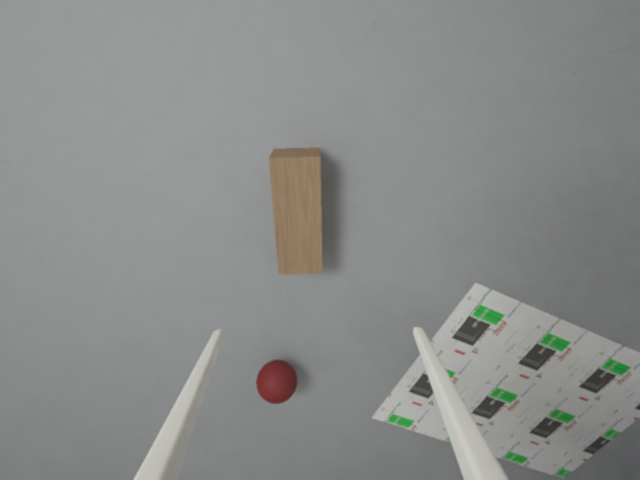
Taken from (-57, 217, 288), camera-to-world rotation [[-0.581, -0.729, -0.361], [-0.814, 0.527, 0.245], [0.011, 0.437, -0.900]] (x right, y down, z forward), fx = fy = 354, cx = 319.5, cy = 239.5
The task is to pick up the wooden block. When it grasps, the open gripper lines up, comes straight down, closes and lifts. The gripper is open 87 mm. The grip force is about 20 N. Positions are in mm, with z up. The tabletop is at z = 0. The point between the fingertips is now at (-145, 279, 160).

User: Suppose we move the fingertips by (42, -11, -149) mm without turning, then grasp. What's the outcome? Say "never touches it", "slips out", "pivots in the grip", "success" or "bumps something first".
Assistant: success
